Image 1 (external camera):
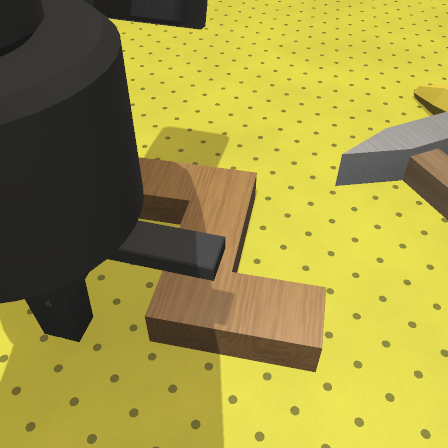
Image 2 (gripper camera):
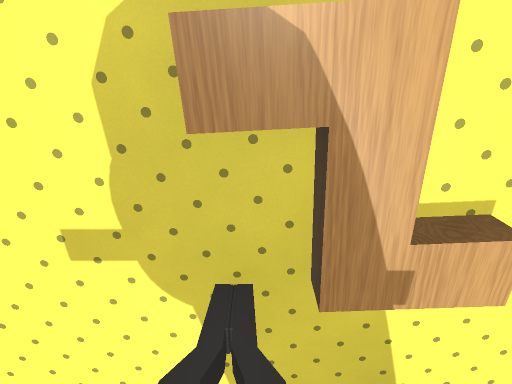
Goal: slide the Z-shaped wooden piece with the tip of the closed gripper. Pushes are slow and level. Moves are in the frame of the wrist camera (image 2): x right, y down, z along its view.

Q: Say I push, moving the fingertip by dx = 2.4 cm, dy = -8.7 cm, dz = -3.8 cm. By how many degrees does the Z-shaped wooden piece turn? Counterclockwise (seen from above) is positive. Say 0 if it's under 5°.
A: -19

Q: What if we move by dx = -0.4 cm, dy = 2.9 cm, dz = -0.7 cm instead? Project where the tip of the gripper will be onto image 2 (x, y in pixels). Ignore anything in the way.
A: (224, 376)
